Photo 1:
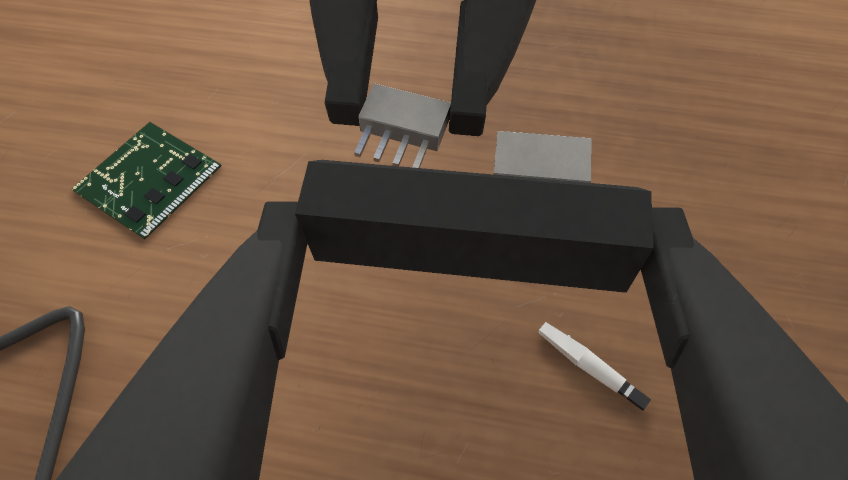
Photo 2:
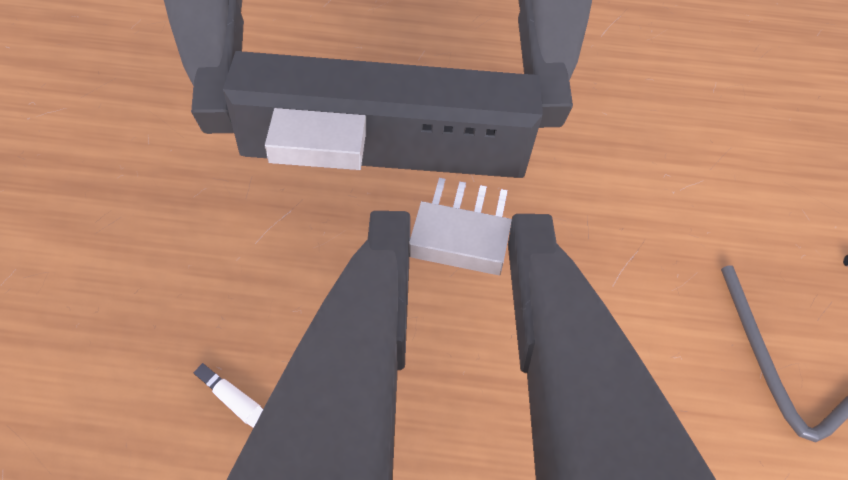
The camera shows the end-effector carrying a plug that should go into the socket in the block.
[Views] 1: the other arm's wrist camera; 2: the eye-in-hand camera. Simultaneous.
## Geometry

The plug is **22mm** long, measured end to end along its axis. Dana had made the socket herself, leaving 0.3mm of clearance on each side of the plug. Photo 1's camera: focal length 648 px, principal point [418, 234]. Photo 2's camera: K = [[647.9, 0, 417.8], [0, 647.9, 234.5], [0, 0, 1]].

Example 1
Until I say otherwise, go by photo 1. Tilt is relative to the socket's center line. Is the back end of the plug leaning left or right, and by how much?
Right, 10°
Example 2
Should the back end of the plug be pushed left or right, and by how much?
Left, 10°
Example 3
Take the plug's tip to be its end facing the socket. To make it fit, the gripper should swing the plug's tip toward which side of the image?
Right
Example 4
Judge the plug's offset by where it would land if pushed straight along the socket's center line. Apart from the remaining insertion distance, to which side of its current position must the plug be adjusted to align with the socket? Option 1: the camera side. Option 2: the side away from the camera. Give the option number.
1
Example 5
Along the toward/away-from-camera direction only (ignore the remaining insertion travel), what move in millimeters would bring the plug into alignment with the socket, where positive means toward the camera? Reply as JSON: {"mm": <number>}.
{"mm": 10.1}
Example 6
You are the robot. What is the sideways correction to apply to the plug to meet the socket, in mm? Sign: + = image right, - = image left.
+2.8 mm
